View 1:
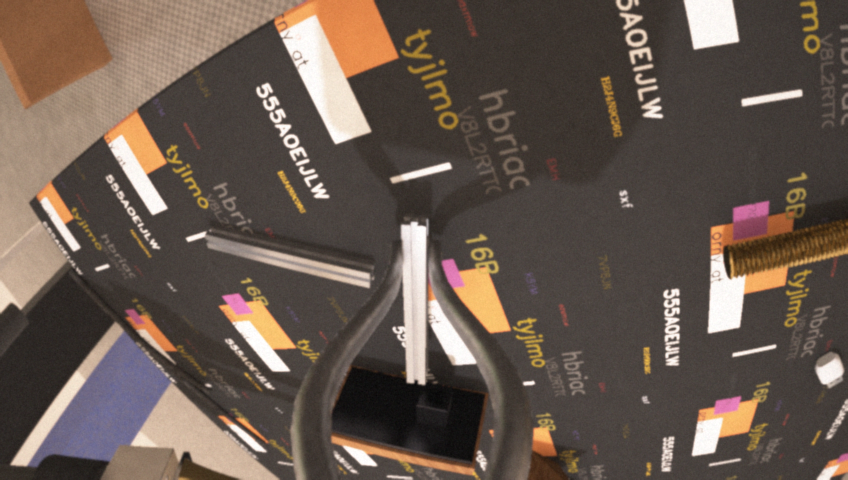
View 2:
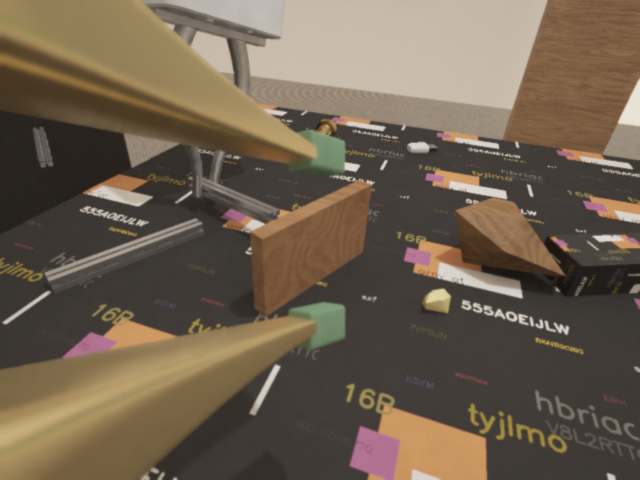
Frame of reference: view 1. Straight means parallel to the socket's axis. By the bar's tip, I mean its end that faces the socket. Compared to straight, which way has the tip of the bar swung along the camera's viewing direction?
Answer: Toward the camera
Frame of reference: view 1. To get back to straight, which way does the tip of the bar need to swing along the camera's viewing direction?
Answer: Away from the camera
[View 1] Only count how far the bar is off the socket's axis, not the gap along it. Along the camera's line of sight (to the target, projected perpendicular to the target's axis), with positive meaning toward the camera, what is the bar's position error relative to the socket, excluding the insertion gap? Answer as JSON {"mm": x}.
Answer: {"mm": -4}
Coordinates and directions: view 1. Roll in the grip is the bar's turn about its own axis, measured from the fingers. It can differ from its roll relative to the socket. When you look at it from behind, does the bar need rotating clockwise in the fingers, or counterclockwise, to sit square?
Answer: counterclockwise
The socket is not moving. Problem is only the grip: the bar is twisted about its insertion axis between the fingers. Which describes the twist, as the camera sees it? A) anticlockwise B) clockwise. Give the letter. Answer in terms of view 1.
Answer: B
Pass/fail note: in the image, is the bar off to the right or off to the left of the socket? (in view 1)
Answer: Off to the left
